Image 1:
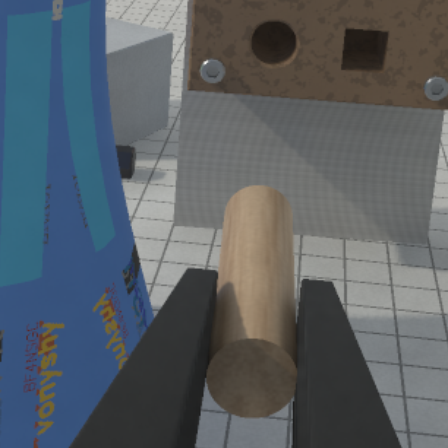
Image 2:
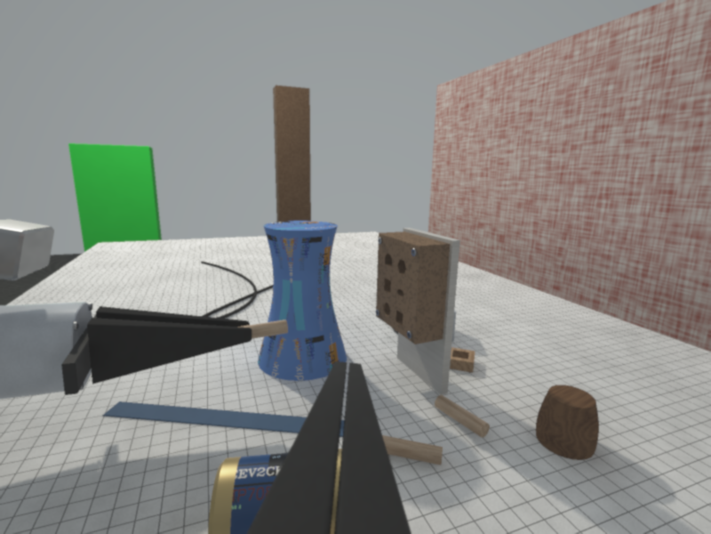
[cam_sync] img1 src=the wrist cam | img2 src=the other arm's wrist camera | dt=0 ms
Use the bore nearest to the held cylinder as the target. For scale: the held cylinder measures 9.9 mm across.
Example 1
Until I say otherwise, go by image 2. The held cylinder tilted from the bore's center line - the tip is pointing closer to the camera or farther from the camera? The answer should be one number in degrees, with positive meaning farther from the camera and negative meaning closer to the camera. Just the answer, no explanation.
-1

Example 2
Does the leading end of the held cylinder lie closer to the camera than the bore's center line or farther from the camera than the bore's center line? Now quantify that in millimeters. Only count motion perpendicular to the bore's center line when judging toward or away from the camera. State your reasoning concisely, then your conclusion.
Image 2: tip at (286, 326), bore at (386, 309)
Image 1: tip at (258, 216), bore at (273, 43)
Let g be the gap along the axis, d the offset away from image 2's camera, and s the offset downward in image 2
s ≈ 1.9 mm
In image 2 it looks 74.8 mm out along the axis: 0.88 g + 0.47 d = 74.8
In image 1 it looks -3.0 mm across the axis (right is positive): -0.96 d + 0.28 s = -3.0
Solving: g = 83.0 mm, d = 3.7 mm
=> 3.7 mm farther

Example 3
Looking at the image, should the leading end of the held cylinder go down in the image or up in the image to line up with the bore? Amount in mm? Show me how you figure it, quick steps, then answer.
Tip at (286, 326), bore at (386, 309)
Gap along the axis ≈ 82.6 mm
Pushed straight in, it lands at (384, 311)
Its miss has a component of 2.3 px down in the image
Scale that way ≈ 1.23 px/mm
Offset = 2.3 / 1.23 = 1.9 mm
=> 1.9 mm up
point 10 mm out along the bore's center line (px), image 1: (274, 56)
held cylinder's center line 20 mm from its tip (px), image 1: (255, 287)
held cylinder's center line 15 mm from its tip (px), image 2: (265, 329)
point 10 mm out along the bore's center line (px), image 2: (375, 310)
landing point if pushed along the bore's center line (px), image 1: (261, 56)

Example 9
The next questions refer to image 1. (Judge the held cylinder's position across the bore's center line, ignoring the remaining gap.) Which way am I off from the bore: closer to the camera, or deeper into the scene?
Deeper into the scene.
